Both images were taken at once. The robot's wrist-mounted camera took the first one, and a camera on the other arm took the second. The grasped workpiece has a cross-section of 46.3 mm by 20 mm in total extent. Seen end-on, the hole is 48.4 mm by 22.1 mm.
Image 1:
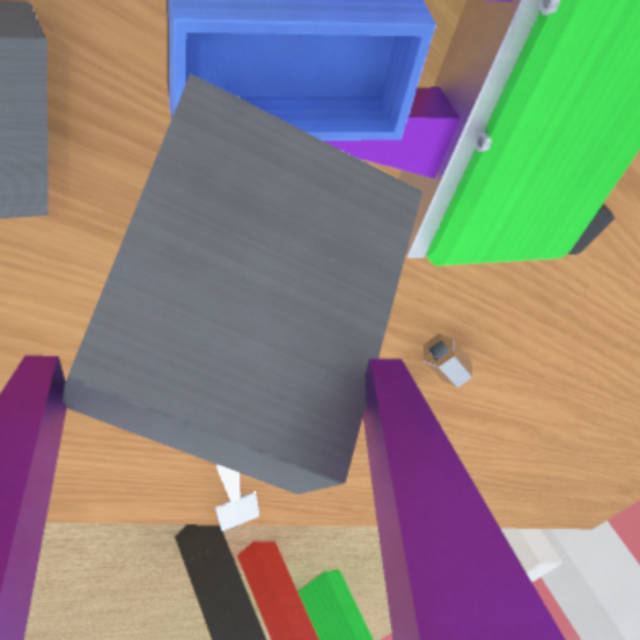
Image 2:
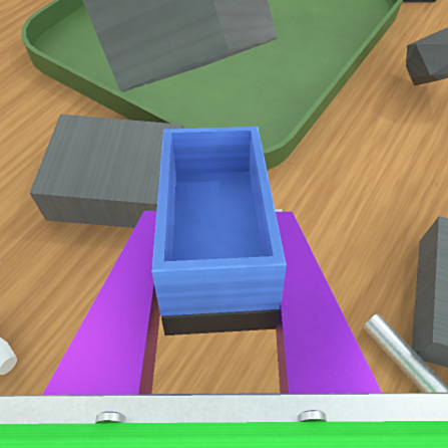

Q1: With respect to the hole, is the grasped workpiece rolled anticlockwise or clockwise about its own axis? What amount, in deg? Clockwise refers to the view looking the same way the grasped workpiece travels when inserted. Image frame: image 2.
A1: 15° clockwise

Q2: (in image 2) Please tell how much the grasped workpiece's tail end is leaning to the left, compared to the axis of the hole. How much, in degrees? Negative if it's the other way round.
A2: 18

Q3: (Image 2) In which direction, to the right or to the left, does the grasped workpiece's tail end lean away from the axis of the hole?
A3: Left

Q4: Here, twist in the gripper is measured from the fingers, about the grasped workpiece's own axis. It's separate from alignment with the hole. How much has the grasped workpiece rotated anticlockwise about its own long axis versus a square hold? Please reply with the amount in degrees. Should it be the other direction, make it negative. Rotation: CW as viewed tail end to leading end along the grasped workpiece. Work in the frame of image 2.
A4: -17

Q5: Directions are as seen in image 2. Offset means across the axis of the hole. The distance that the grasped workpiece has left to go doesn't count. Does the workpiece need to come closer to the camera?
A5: Yes.

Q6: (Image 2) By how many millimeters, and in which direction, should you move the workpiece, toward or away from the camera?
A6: 6.4 mm toward the camera

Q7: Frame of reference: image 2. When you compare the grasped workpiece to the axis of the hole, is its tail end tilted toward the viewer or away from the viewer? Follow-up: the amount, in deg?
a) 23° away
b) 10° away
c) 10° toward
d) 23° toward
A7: a

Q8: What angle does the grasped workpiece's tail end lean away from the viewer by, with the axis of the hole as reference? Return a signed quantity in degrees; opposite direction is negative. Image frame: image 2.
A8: 23
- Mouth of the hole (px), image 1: (299, 86)
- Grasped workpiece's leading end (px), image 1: (291, 163)
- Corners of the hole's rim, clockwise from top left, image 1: (186, 32), (422, 36), (394, 132), (184, 132)
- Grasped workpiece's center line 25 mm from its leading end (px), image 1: (253, 276)
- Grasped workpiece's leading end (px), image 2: (213, 60)
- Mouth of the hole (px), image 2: (214, 184)
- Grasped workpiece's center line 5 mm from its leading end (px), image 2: (205, 35)
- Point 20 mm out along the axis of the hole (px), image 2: (211, 106)
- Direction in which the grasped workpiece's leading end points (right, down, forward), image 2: [0.32, 0.87, 0.39]
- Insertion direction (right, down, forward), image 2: [-0.01, 0.69, 0.72]
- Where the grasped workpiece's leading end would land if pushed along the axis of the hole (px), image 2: (217, 169)
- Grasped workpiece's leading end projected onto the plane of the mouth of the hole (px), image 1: (270, 82)

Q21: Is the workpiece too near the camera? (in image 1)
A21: Yes

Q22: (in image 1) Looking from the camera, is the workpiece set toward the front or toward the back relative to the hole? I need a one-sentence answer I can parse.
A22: It is set toward the front.
